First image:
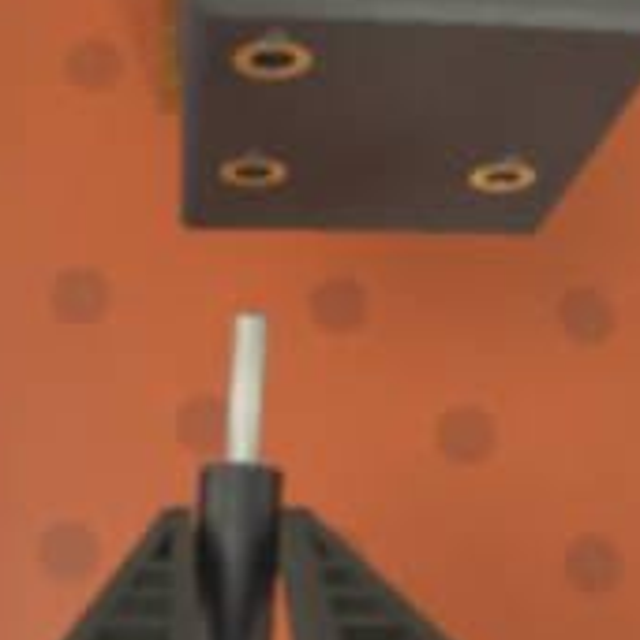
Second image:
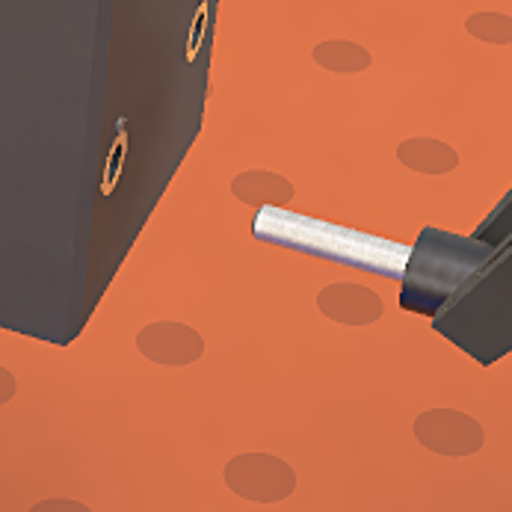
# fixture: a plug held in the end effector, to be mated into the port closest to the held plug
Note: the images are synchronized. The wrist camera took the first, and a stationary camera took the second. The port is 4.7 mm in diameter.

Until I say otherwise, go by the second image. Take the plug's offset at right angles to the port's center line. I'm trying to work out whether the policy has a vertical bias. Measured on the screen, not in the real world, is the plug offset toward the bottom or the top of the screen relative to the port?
Bottom

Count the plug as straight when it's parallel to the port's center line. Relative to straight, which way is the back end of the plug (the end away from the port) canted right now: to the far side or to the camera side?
Camera side

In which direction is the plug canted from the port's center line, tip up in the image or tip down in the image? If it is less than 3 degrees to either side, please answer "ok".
ok

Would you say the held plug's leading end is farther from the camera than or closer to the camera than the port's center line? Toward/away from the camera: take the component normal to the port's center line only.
farther
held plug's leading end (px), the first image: [252, 316]
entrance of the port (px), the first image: [253, 172]
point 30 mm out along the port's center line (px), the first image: [256, 428]
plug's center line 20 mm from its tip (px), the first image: [240, 489]
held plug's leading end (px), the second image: [255, 220]
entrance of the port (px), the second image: [114, 163]
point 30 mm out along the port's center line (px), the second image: [379, 237]
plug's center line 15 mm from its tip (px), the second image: [387, 259]
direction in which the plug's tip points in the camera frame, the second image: [-0.88, -0.29, 0.37]
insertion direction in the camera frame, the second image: [-0.92, -0.28, 0.29]
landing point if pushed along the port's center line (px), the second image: [112, 180]
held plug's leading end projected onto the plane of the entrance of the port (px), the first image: [250, 179]

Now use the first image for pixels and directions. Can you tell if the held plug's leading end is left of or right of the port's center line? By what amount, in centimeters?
0.03 cm left
